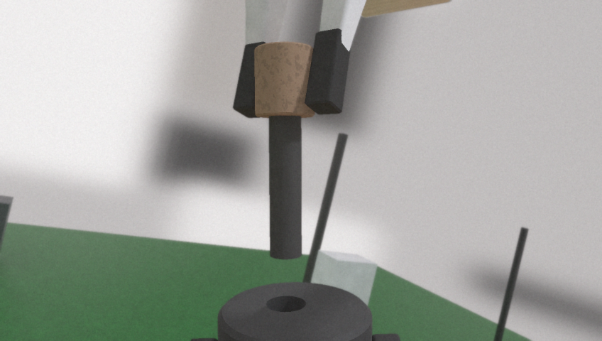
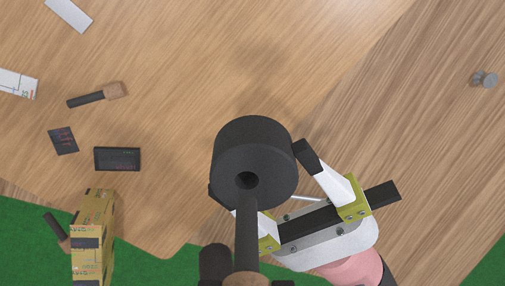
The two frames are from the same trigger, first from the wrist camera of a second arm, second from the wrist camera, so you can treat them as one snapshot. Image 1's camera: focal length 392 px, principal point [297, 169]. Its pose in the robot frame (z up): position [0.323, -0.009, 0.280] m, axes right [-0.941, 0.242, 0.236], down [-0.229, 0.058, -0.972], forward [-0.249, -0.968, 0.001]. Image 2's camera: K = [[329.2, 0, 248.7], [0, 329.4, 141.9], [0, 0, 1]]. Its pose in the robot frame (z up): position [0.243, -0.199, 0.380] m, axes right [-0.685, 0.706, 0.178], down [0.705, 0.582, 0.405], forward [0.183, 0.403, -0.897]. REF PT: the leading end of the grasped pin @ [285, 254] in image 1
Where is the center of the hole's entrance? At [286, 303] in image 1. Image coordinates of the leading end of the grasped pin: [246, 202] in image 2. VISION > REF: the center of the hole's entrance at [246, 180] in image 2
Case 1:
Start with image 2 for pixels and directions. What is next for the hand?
It's lined up and straight, so push it straight in.
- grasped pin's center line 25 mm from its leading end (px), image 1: [285, 171]
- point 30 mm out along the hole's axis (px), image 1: [285, 205]
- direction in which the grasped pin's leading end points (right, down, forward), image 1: [0.00, 1.00, 0.06]
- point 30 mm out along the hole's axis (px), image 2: [246, 227]
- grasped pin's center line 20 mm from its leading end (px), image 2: [246, 237]
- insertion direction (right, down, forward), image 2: [0.00, -0.57, 0.82]
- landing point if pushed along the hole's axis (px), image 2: [246, 180]
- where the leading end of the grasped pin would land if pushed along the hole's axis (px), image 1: [286, 303]
